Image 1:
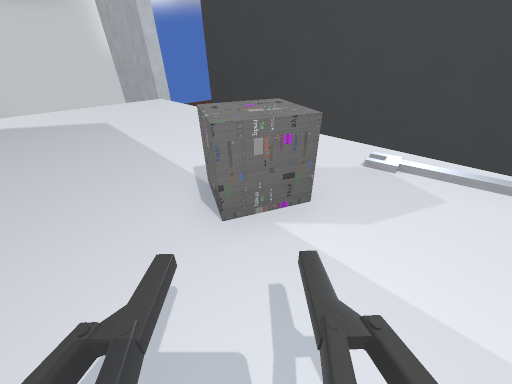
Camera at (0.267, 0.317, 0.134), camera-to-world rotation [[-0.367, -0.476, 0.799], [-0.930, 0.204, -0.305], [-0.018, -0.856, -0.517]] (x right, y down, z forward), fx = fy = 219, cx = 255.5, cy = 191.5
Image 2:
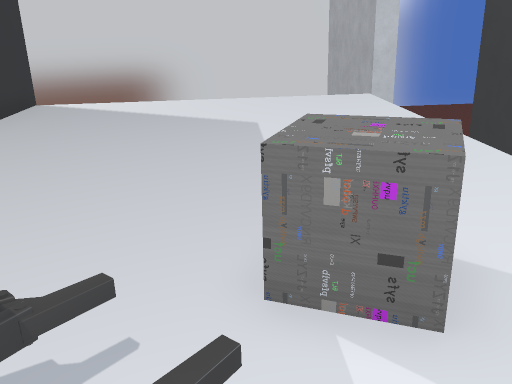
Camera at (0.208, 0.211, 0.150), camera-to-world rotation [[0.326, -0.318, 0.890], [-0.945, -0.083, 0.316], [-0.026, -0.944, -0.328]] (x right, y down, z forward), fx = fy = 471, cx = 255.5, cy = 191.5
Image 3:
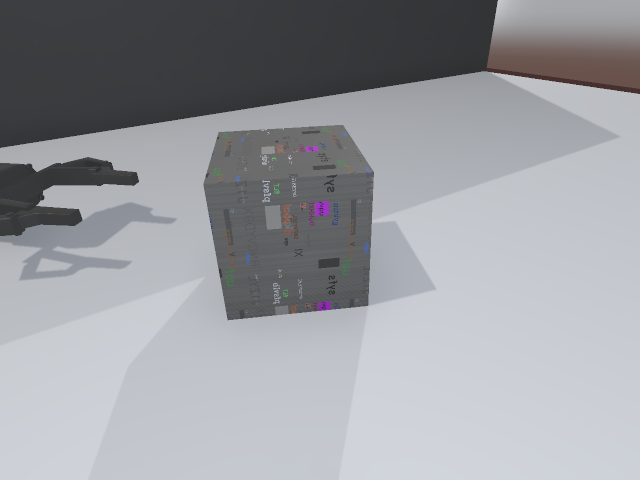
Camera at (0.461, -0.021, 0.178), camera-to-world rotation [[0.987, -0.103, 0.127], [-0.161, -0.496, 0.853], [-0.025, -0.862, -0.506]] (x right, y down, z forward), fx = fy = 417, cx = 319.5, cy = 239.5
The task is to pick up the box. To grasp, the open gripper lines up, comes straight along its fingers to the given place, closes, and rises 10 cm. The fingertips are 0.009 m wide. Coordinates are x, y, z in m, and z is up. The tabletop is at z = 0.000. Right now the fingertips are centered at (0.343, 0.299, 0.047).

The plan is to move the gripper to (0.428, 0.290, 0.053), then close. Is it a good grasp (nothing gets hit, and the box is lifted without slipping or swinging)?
No

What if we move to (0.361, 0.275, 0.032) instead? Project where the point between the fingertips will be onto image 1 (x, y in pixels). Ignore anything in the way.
(265, 243)

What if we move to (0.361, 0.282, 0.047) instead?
(255, 228)

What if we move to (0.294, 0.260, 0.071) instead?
(389, 278)

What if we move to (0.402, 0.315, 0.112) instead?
(168, 107)

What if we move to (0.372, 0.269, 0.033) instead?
(266, 230)

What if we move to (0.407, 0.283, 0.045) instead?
(232, 194)
